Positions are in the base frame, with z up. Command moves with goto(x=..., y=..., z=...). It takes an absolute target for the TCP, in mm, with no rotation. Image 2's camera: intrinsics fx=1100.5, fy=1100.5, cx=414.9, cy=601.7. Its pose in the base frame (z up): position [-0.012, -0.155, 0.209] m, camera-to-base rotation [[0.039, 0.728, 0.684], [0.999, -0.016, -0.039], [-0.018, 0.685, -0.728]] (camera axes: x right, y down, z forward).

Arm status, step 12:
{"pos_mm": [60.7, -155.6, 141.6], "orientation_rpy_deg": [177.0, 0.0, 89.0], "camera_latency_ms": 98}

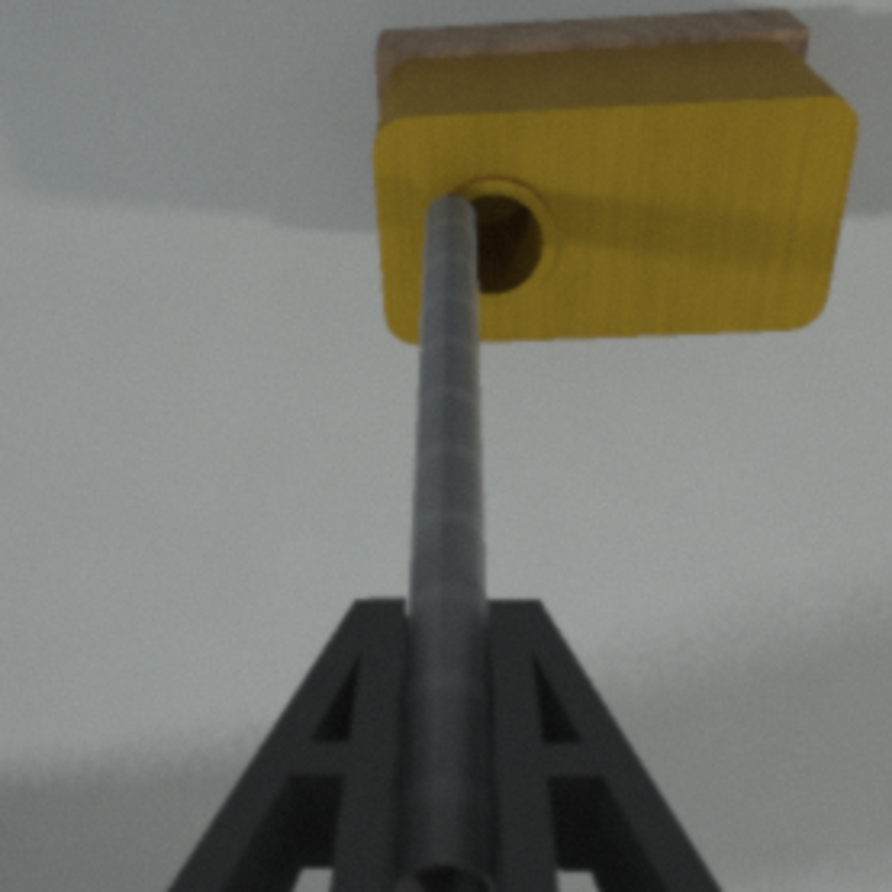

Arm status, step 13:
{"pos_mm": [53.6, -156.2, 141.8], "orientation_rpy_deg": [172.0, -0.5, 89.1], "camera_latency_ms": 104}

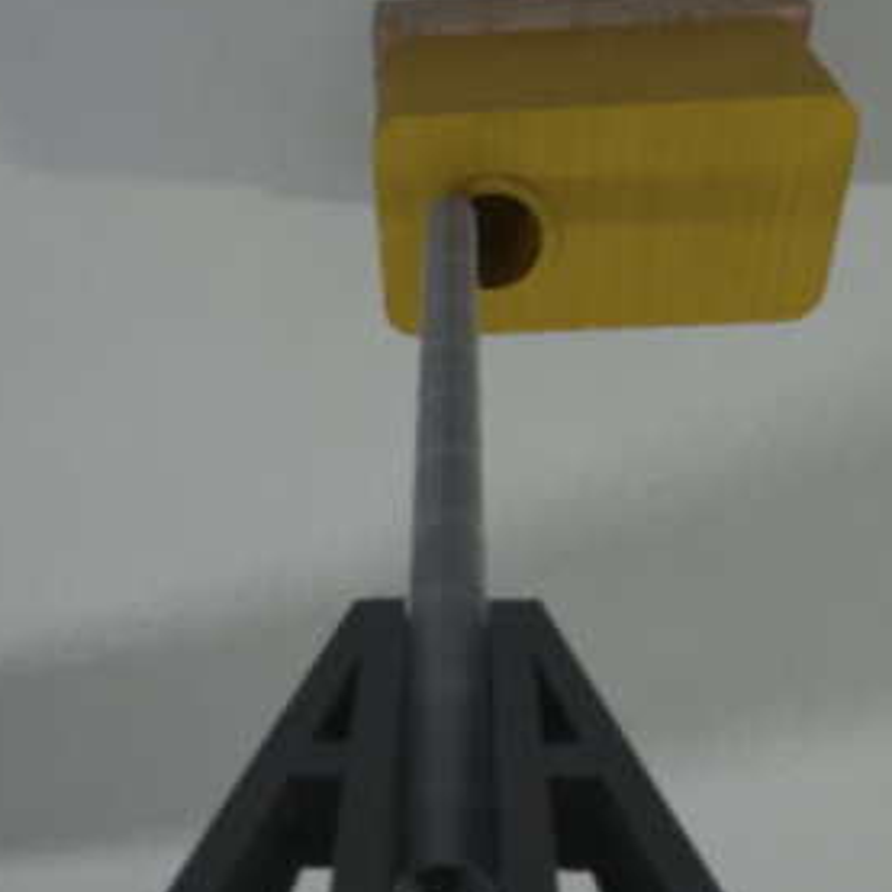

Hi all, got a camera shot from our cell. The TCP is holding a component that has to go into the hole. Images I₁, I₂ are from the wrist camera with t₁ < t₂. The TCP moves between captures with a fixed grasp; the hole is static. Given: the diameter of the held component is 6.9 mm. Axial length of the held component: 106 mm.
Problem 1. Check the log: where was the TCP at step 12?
[60.7, -155.6, 141.6]

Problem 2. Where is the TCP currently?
[53.6, -156.2, 141.8]
